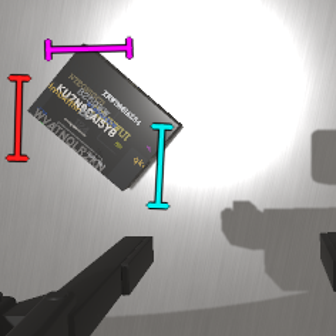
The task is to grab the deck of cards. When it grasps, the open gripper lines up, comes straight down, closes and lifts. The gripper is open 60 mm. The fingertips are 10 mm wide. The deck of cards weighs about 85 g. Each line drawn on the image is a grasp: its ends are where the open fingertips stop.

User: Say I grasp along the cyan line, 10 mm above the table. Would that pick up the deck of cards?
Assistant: No.
